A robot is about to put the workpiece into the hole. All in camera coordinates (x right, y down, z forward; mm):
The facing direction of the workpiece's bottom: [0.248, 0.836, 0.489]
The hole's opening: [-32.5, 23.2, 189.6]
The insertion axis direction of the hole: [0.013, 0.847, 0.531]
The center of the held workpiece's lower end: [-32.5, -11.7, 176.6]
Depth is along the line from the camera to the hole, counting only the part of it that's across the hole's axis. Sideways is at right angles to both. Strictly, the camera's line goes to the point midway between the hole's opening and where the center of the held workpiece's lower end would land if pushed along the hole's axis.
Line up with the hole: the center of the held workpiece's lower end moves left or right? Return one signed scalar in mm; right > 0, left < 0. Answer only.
-2

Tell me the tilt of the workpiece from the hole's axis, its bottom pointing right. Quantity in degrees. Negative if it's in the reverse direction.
13

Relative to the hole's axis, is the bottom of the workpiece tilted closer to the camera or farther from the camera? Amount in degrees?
5° closer

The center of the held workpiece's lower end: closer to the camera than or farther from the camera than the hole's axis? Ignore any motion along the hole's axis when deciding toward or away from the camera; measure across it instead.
farther
